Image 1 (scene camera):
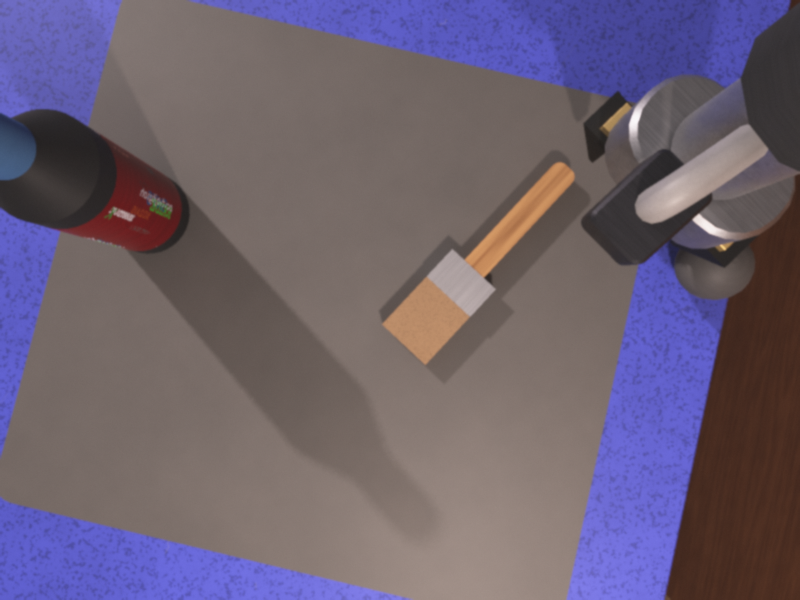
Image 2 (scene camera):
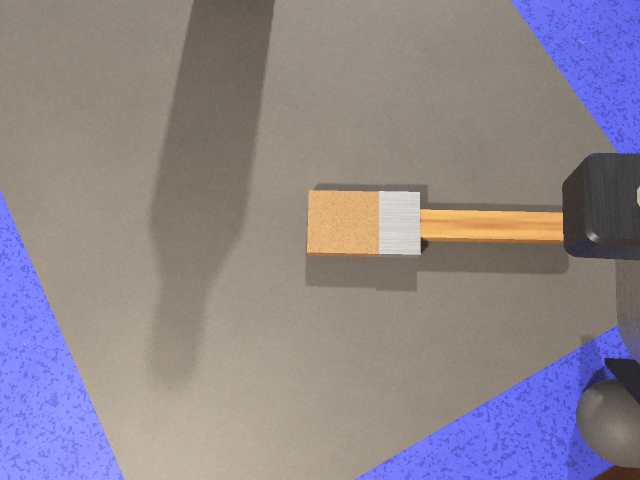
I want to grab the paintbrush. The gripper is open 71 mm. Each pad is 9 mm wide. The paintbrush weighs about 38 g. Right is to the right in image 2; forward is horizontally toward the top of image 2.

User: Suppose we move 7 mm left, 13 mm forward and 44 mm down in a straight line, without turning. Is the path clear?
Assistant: No.
